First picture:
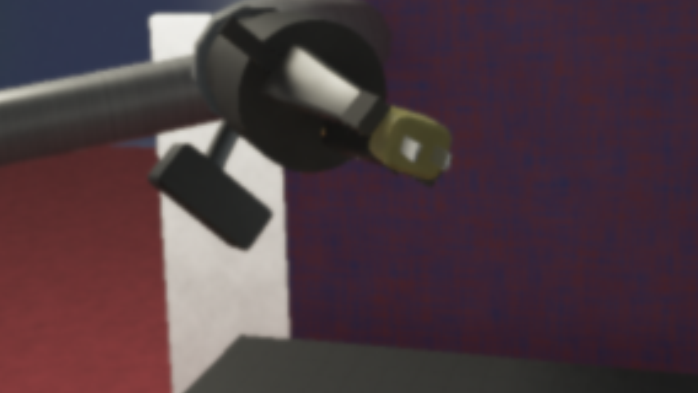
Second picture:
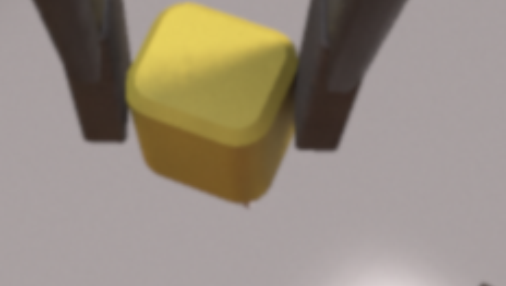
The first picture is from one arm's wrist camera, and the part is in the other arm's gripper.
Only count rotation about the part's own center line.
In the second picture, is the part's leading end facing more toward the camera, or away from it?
away
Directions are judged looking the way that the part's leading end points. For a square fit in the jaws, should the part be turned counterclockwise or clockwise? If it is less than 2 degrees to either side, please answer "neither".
counterclockwise
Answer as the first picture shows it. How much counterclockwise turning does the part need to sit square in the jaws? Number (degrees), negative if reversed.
-21.4
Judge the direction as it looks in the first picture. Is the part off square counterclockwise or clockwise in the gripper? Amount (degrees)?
21.4 degrees counterclockwise
